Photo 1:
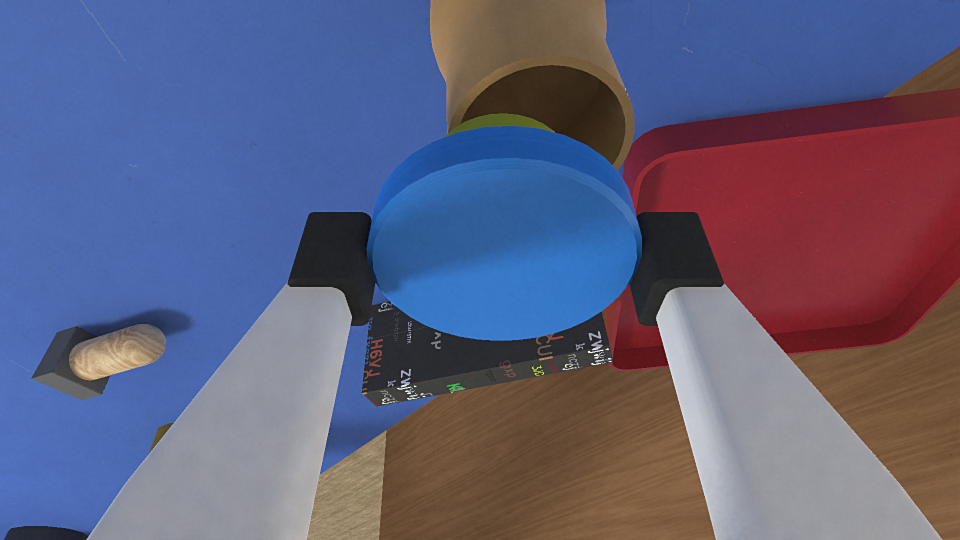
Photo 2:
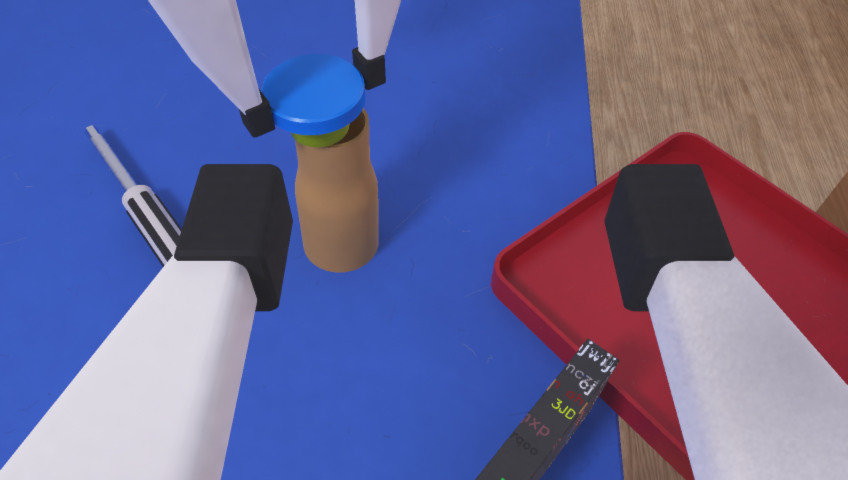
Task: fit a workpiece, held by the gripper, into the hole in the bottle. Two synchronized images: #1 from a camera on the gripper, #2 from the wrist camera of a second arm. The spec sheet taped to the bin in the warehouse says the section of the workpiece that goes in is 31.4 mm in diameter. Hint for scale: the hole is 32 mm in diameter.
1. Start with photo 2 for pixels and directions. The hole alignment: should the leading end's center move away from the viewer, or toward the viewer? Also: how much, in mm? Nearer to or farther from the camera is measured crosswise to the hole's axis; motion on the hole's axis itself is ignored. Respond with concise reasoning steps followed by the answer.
Photo 2: leading end at [319, 126], hole at [331, 121]
Photo 1: leading end at [500, 174], hole at [540, 144]
Let g be the gap along the axis, d the offset away from photo 2's camera, and s the offset to the right in photo 2
s ≈ -5.4 mm
In photo 2 it looks -1.9 mm out along the axis: 0.75 g + 0.67 d + 0.01 s = -1.9
In photo 1 it looks 3.8 mm out along the axis: 0.61 g - 0.62 d + 0.49 s = 3.8
Solving: g = 3.6 mm, d = -6.8 mm
Answer: Away, 6.8 mm

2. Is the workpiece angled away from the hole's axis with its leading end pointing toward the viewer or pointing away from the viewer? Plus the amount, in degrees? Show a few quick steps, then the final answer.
Leading end at [319, 126]
20 mm back along its center line: [313, 92]
If it were straight, that would be at [316, 91]
The difference has a component of 0.6 px toward the viewer
At about 1.51 px/mm, that's 0.6 / 1.51 = 0.4 mm
Its back end leans asin(0.4 / 20) = 1° that way, so its leading end points away from the viewer
Answer: Away, 1 deg

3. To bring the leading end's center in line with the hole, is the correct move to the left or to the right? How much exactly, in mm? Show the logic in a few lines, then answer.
Leading end at [319, 126], hole at [331, 121]
Gap along the axis ≈ 3.7 mm
Pushed straight in, it lands at [320, 132]
Its miss has a component of 11.8 px to the left
Scale that way ≈ 2.18 px/mm
Offset = 11.8 / 2.18 = 5.4 mm
Answer: Right, 5.4 mm

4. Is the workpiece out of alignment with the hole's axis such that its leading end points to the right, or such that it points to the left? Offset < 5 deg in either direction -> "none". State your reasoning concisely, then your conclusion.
Leading end at [319, 126]
20 mm back along its center line: [313, 92]
If it were straight, that would be at [316, 91]
The difference has a component of 2.3 px to the left
At about 2.34 px/mm, that's 2.3 / 2.34 = 1.0 mm
Its back end leans asin(1.0 / 20) = 3° that way, so its leading end points to the right
Answer: none
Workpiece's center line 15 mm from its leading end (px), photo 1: [502, 231]
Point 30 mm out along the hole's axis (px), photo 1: [564, 264]
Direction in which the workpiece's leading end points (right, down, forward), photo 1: [0.00, -0.77, 0.64]
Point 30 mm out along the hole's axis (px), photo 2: [326, 68]
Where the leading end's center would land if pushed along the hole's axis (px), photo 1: [499, 162]
